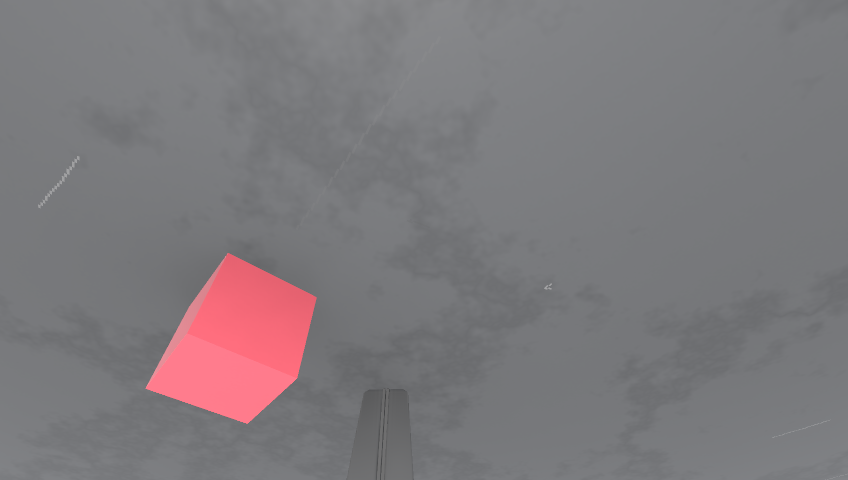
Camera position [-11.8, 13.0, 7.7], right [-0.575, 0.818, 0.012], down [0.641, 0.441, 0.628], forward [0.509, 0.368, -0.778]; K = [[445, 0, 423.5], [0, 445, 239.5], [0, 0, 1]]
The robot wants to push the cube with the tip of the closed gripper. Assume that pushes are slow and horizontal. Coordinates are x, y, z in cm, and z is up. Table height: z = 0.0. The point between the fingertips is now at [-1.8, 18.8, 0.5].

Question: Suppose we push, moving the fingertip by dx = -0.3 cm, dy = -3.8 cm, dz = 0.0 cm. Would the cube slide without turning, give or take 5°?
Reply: No.
